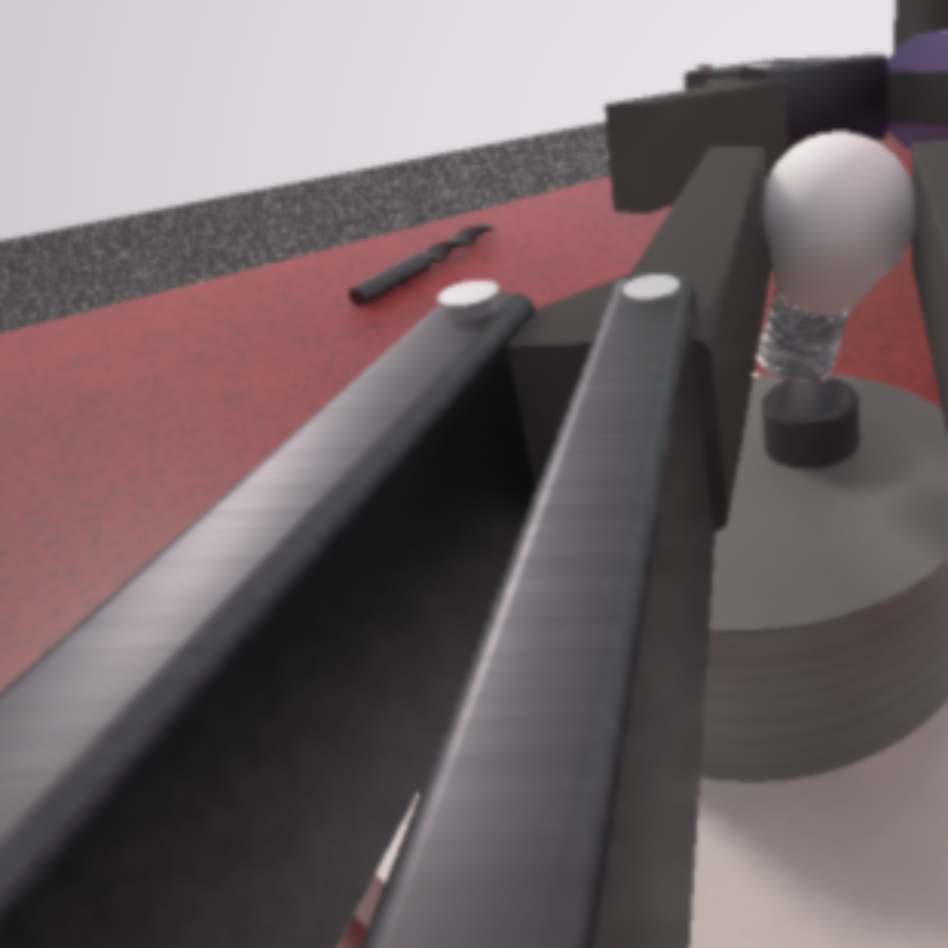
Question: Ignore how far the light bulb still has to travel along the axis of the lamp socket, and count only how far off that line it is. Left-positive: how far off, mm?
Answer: 2.3 mm
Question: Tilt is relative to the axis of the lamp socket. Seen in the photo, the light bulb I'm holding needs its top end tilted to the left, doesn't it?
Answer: Yes
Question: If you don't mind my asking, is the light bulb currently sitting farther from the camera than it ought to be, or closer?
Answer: closer
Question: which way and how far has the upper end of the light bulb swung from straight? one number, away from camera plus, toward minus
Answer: -2°
